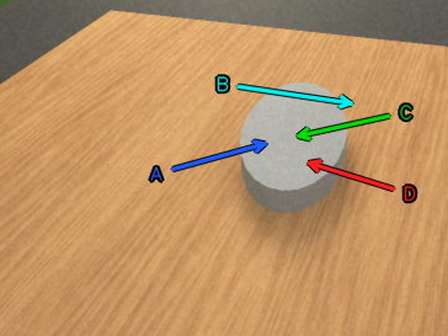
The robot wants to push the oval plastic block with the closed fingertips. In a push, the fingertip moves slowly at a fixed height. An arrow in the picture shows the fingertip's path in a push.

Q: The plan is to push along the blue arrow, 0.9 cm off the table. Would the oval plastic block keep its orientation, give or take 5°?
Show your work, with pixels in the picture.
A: The push goes from (173, 169) to (264, 143).
In the picture, it goes mostly right.
The center of mass is at (294, 139).
The push's line passes through the center of mass.
Pushing right, through the center of mass, slides it with almost no turn.
Answer: Yes
